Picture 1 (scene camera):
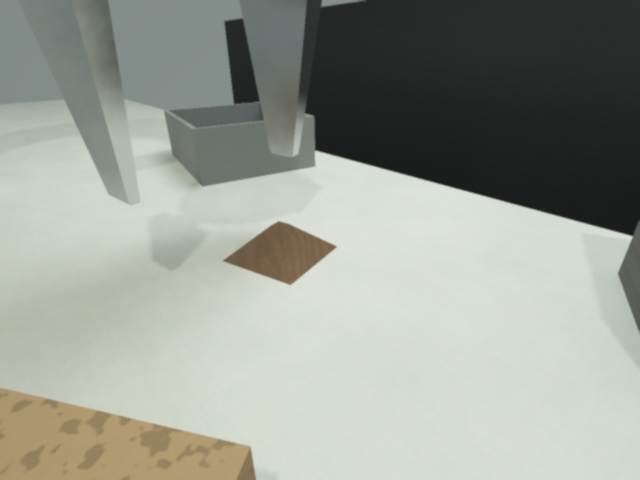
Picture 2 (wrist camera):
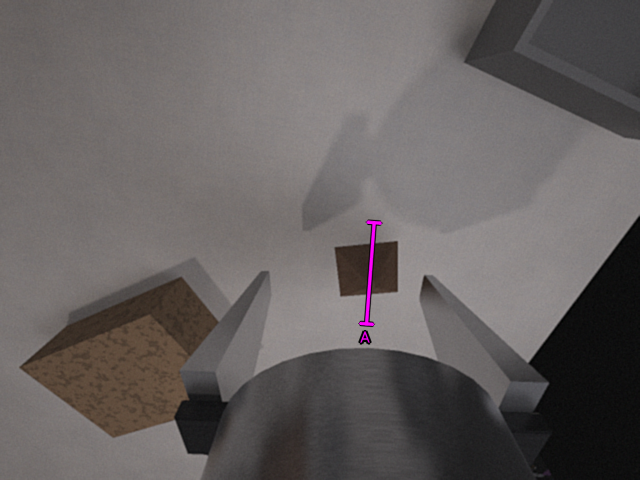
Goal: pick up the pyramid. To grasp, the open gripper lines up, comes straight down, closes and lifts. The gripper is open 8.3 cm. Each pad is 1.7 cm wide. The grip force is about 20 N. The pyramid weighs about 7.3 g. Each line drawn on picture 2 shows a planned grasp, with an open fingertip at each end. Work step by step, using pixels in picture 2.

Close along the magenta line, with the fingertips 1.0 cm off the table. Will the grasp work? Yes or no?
Open fingertips: [374, 222] and [366, 323]
Way in: clear.
The fingers overlap it by 0.7 cm from their tips.
They meet a corner or a slope.
That's too steep for friction to hold.
Answer: No
